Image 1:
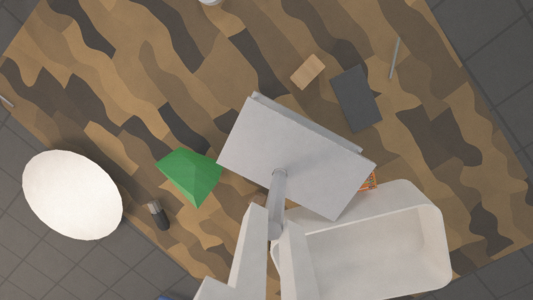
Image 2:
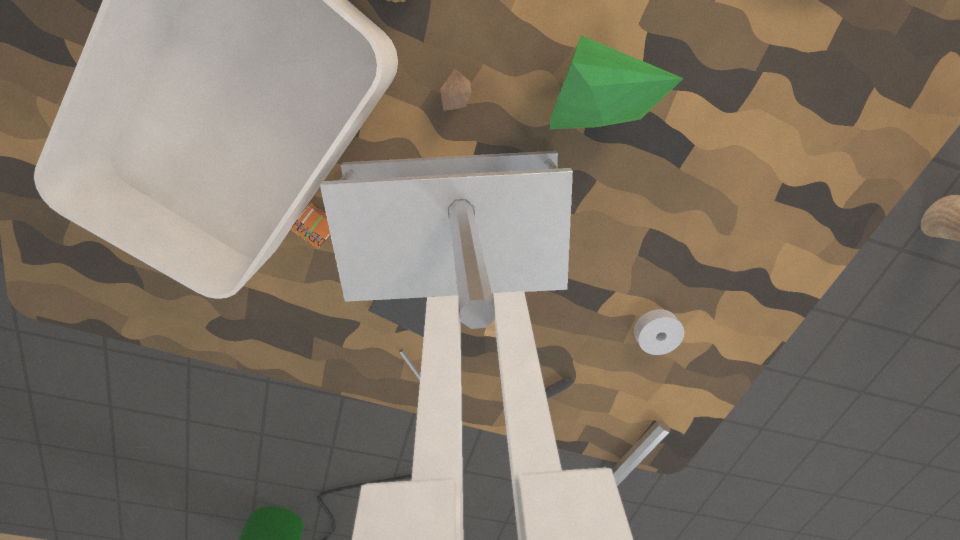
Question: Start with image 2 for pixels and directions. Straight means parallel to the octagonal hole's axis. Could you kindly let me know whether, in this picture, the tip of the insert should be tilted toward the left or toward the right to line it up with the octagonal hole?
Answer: The tip should be tilted toward the right.
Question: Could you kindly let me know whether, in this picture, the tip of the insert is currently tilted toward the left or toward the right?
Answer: The tip is tilted toward the left.
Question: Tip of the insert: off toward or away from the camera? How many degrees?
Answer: Toward, 4°
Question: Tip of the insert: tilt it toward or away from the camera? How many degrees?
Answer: Away, 4°
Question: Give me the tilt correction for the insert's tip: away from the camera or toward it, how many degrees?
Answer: Away from the camera, 4°
